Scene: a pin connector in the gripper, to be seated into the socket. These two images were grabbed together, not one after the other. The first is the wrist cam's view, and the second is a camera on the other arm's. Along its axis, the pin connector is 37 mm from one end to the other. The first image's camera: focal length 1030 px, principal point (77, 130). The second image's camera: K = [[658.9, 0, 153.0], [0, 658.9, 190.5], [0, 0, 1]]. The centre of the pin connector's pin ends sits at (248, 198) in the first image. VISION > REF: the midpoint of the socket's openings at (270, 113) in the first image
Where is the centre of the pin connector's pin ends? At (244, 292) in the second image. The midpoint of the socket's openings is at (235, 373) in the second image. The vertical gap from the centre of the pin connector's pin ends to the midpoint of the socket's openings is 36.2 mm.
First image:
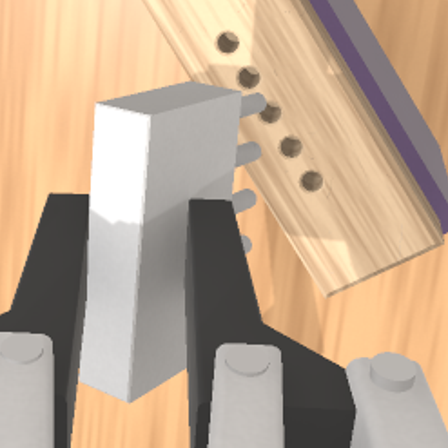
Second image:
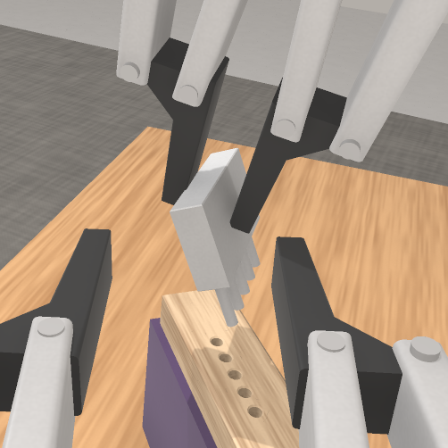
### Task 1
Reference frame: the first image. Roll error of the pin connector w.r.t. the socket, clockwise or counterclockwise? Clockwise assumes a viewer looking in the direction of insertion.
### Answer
clockwise

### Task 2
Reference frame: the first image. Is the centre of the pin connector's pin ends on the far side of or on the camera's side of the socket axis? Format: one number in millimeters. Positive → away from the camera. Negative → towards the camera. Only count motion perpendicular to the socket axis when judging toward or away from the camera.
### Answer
4.9

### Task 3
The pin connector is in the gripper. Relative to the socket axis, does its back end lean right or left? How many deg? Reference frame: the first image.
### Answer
24° left

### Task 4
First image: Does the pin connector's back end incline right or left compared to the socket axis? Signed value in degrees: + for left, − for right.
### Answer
24
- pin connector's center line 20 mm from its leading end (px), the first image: (181, 226)
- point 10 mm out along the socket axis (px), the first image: (266, 126)
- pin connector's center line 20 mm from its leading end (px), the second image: (224, 231)
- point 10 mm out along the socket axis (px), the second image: (238, 350)
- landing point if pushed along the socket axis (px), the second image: (230, 384)
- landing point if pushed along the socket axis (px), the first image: (266, 137)

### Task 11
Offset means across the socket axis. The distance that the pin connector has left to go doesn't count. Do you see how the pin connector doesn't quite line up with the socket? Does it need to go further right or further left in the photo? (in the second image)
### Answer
It needs to go further right.

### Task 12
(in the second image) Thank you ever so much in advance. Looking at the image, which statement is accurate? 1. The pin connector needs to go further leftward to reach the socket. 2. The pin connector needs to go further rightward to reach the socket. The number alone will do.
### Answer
2

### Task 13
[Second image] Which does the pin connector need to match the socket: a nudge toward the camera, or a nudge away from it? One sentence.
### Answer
It needs a nudge away from the camera.

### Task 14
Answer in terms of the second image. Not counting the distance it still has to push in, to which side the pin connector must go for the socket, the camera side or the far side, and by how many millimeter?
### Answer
To the far side, 4.9 mm.
